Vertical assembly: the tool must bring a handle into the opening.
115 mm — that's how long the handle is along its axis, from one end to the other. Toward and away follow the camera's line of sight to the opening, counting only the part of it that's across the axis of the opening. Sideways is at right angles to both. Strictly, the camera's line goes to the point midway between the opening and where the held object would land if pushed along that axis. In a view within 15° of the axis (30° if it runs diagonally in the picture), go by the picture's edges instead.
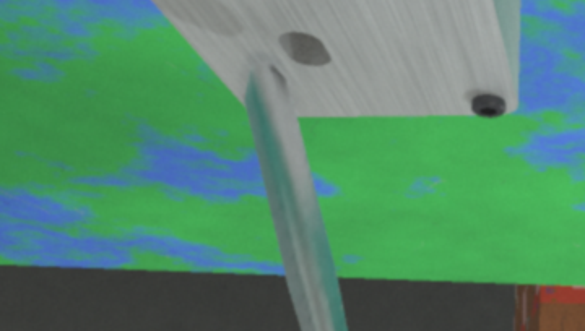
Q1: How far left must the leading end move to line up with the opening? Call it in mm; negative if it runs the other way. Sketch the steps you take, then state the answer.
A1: Leading end at (261, 72), opening at (305, 49)
Gap along the axis ≈ 4.9 mm
Pushed straight in, it lands at (264, 46)
Its miss has a component of 40.8 px left
Scale that way ≈ 6.37 px/mm
Offset = 40.8 / 6.37 = 6.4 mm
Answer: -6.4
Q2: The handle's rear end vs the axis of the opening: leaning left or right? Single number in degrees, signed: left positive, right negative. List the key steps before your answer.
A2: Leading end at (261, 72)
30 mm back along its center line: (300, 232)
If it were straight, that would be at (239, 242)
The difference has a component of 59.9 px right
At about 6.85 px/mm, that's 59.9 / 6.85 = 8.7 mm
Its rear end leans asin(8.7 / 30) = 17° that way, so its leading end points left
Answer: -17
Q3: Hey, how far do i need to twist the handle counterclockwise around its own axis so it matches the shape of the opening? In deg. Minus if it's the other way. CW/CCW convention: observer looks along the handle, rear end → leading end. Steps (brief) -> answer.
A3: Across its leading end, its midline runs from (249, 71) to (272, 72)
Matched to the opening, that would run from (250, 75) to (271, 68)
So it's rolled about 31° clockwise
Answer: +31
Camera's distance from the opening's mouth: 16.6 cm
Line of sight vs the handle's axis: 58°
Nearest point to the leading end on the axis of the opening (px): (302, 74)
